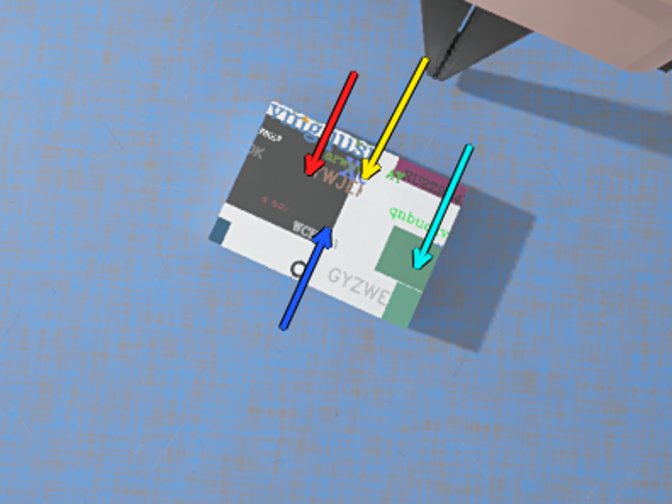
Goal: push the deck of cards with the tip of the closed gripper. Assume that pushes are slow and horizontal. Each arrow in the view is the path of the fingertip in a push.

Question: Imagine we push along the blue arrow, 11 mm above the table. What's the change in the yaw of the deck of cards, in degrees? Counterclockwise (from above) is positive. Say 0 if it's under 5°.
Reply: 0
